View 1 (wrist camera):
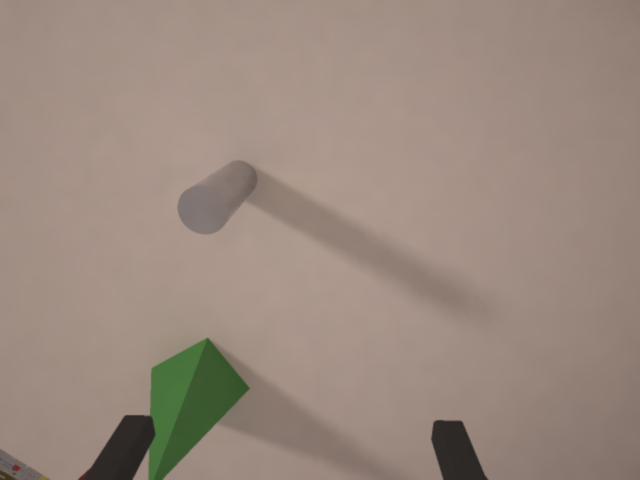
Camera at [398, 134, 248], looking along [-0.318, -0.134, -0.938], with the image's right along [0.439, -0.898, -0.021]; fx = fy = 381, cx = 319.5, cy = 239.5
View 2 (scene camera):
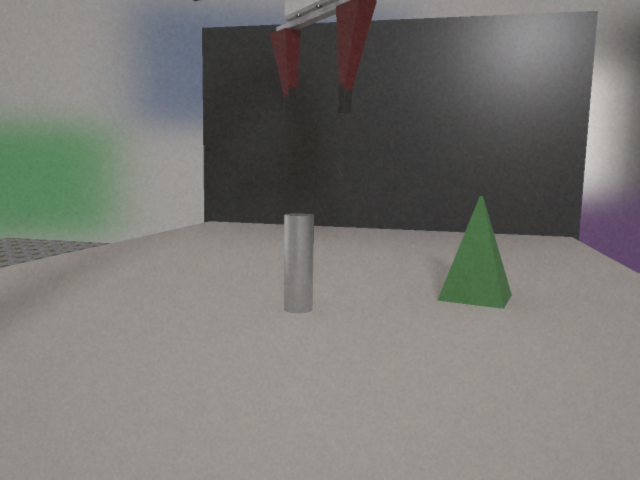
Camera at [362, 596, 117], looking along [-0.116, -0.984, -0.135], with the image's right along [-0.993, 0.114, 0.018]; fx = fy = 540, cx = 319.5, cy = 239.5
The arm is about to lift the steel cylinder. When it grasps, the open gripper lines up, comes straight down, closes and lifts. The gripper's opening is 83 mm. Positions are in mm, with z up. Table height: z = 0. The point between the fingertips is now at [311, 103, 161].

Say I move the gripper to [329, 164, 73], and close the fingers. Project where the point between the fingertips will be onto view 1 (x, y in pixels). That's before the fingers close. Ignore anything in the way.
[208, 208]

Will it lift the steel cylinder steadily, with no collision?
Yes
